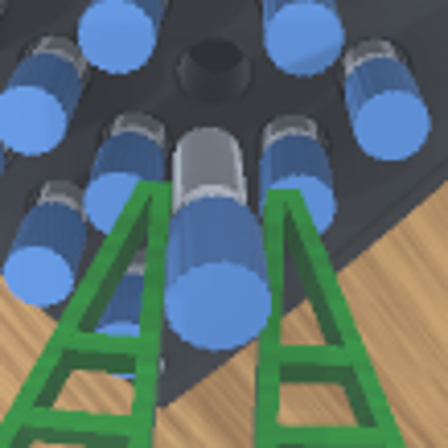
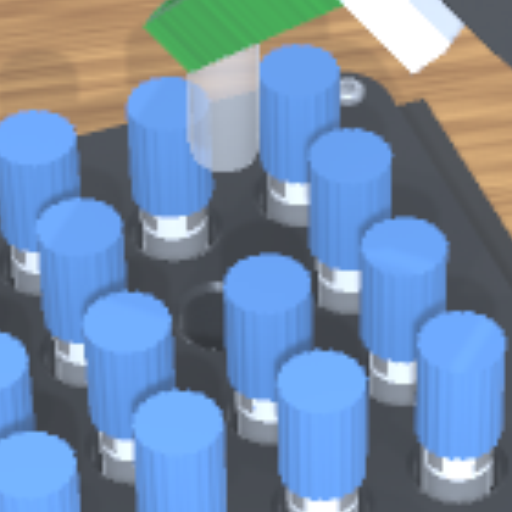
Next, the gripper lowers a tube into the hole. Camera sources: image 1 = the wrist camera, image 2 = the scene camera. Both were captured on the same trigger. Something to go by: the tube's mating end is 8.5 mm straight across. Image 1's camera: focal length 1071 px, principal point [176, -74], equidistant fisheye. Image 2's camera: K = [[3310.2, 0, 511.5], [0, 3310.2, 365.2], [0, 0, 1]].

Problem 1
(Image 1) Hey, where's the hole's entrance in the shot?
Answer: [214, 73]
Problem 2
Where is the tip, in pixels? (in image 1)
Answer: [207, 153]
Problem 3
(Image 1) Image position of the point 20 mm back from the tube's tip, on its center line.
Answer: [212, 223]
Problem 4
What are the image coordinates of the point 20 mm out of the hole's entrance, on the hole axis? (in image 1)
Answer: [210, 121]
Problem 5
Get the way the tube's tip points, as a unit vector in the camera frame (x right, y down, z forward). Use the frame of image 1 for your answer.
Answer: [0.00, -0.20, 0.98]
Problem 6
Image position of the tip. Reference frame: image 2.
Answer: [224, 152]
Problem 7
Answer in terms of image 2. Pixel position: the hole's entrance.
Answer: [221, 315]
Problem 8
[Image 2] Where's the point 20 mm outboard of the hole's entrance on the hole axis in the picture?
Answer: [216, 200]
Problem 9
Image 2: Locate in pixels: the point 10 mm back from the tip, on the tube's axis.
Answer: [224, 86]
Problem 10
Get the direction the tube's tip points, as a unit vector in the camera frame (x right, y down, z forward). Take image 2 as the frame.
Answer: [-0.06, 0.74, 0.67]
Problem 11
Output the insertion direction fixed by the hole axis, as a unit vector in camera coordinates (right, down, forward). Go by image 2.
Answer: [-0.03, 0.70, 0.71]
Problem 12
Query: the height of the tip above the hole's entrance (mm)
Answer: 28.4
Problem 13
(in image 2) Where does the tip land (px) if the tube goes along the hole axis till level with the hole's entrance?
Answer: [230, 318]
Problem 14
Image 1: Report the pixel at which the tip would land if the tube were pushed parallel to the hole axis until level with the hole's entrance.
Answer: [213, 81]
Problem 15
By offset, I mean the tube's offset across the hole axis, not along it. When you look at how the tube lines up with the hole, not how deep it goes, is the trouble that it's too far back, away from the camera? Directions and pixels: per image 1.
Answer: Yes
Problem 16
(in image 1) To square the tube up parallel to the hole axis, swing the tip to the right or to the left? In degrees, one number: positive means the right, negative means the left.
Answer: +4
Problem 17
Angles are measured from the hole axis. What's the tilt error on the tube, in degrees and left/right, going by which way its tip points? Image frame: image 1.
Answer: 4° left
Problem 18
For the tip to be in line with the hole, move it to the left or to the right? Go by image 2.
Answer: Left
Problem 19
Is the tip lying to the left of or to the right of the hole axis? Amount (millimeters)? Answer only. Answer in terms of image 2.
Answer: 1.1 mm right
